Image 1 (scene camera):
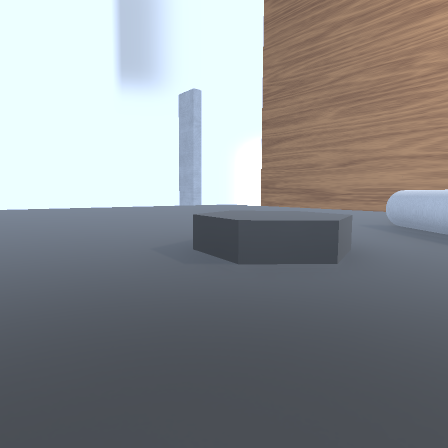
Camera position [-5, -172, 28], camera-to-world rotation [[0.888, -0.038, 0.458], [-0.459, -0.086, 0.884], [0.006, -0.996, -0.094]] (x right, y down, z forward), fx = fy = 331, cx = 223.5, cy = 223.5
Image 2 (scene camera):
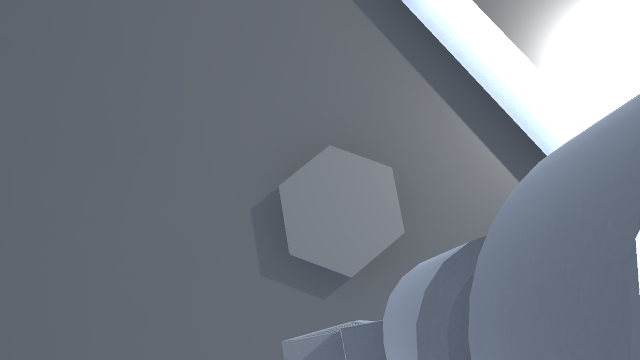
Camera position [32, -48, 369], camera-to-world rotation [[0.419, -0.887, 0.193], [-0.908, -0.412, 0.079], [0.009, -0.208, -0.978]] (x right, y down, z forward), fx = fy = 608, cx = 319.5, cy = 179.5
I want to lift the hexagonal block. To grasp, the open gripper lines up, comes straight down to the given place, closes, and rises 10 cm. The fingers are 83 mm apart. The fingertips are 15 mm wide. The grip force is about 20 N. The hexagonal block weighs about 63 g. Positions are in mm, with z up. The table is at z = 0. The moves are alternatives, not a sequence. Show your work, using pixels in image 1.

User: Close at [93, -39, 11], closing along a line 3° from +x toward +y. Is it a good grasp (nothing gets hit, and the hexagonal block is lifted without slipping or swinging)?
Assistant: Open fingertips: [202, 230] and [335, 223]
Their height above the table: 11 mm
Way in: clear.
The fingers overlap it by 6 mm from their tips.
Width at the pads: 67 mm
Once gripped, the pads press on it head-on.
Weight: about 63 g
Center of mass: [273, 232], 0 mm horizontally from the middle of where it's gripped
The pads can hold that.
Answer: Yes.

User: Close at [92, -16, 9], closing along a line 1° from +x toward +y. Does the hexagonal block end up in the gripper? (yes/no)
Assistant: Open fingertips: [181, 229] and [308, 223]
Their height above the table: 9 mm
Way in: clear.
The fingers overlap it by 8 mm from their tips.
Width at the pads: 67 mm
Once gripped, the pads press on it head-on.
Weight: about 63 g
Center of mass: [273, 232], 22 mm horizontally from the middle of where it's gripped
The pads can hold that.
Answer: yes

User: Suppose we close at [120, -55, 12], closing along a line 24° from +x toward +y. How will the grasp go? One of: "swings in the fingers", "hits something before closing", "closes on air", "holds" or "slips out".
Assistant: Open fingertips: [305, 234] and [365, 220]
Their height above the table: 12 mm
Way in: a finger hits the hexagonal block at [288, 221].
Answer: hits something before closing

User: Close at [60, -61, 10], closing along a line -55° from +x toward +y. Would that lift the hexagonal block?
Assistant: Open fingertips: [159, 232] and [356, 248]
Their height above the table: 10 mm
Way in: clear.
The fingers overlap it by 8 mm from their tips.
They meet a corner or a slope.
That's too steep for friction to hold.
Answer: No.

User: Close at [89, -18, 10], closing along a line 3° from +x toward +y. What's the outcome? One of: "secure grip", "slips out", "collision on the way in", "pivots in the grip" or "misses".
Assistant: Open fingertips: [177, 228] and [304, 222]
Their height above the table: 10 mm
Way in: clear.
The fingers overlap it by 7 mm from their tips.
Width at the pads: 67 mm
Once gripped, the pads press on it head-on.
Weight: about 63 g
Center of mass: [273, 232], 21 mm horizontally from the middle of where it's gripped
The pads can hold that.
Answer: secure grip

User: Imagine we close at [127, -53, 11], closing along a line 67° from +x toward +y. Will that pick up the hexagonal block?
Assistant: Open fingertips: [318, 219] and [397, 237]
Their height above the table: 11 mm
Way in: clear.
The fingers overlap it by 6 mm from their tips.
They only catch its edge, so the first finger pushes it aside.
Answer: No.
